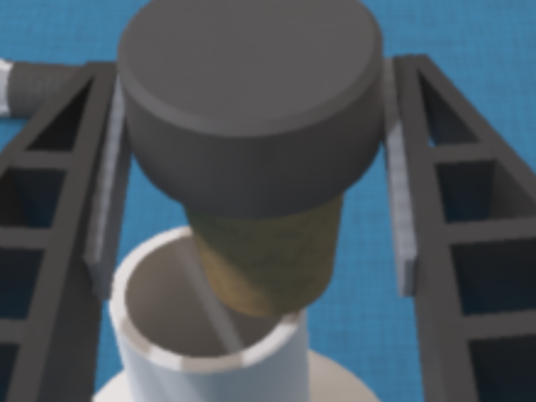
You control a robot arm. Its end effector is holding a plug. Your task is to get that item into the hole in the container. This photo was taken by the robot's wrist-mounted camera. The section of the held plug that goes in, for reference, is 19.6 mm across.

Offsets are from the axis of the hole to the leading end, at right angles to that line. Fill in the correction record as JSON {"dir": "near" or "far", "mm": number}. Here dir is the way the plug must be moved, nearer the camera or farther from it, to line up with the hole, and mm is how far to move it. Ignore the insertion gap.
{"dir": "near", "mm": 1.2}
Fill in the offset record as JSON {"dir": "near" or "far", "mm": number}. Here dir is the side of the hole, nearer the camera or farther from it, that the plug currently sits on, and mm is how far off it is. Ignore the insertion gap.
{"dir": "far", "mm": 1.2}
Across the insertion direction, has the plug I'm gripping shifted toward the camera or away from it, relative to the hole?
It has shifted away from the camera.
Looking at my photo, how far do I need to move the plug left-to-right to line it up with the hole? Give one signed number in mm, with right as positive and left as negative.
-8.1 mm
